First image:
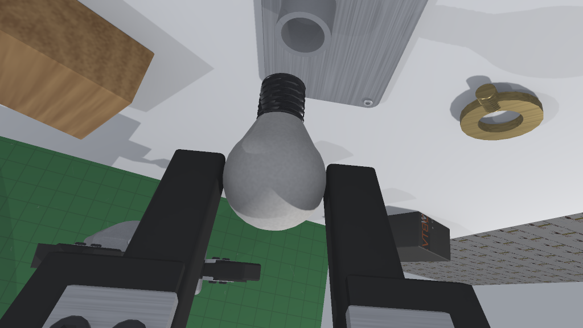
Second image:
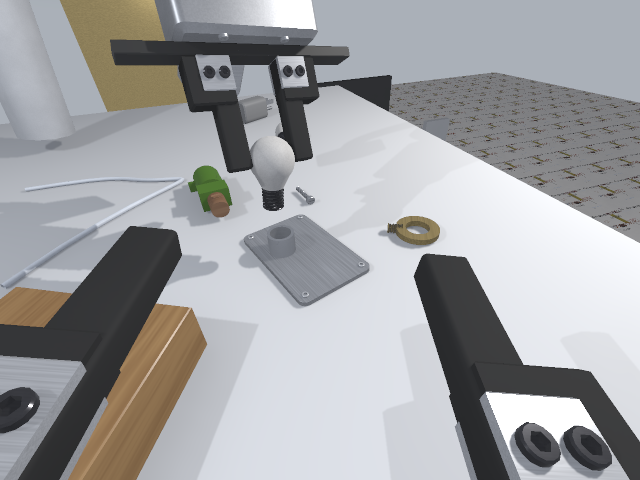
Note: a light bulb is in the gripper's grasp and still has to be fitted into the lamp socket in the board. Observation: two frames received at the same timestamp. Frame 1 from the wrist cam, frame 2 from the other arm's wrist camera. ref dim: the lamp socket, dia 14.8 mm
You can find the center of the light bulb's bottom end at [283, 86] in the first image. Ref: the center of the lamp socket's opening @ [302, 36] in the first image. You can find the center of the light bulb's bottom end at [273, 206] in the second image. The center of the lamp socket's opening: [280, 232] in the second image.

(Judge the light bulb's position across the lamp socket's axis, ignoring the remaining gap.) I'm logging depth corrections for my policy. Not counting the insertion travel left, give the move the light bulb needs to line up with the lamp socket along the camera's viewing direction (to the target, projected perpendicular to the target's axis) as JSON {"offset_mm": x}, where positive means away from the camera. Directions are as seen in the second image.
{"offset_mm": 1.2}

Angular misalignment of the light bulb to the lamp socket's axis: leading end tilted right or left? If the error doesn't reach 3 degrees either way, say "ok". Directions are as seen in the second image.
left

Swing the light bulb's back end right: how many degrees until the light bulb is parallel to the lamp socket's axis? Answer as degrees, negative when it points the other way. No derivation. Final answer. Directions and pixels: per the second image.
-6

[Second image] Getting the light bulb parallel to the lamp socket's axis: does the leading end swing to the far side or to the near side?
far side

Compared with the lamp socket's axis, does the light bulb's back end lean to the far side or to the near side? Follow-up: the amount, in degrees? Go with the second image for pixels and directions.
3 degrees to the far side

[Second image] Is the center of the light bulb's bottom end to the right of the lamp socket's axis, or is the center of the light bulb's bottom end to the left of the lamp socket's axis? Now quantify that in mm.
2.2 mm left
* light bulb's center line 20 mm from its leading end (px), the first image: [278, 143]
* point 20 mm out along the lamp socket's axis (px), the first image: [292, 82]
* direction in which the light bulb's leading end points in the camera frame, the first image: [0.06, -0.90, 0.43]
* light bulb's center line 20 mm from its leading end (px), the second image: [272, 177]
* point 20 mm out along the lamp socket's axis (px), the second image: [277, 207]
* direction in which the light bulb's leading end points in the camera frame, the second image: [-0.05, 0.83, 0.56]
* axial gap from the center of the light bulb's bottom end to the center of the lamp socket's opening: 22.0 mm
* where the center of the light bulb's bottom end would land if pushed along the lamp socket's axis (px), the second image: [277, 234]
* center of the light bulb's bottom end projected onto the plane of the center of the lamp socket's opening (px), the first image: [295, 35]

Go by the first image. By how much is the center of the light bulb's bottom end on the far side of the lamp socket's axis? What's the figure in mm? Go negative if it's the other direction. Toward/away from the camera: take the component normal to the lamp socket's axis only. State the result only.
0.4
